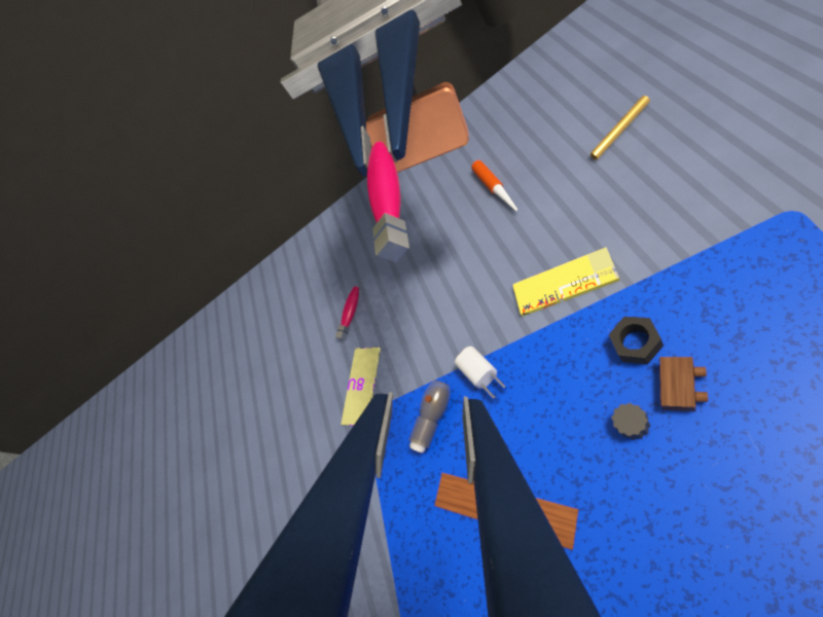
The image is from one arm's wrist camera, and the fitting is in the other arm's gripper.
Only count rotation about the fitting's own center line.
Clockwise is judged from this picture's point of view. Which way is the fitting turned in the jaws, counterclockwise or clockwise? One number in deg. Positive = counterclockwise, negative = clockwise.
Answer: 31
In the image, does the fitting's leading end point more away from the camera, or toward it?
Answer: Toward
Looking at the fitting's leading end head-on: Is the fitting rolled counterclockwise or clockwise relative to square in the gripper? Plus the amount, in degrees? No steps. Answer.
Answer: 31° counterclockwise
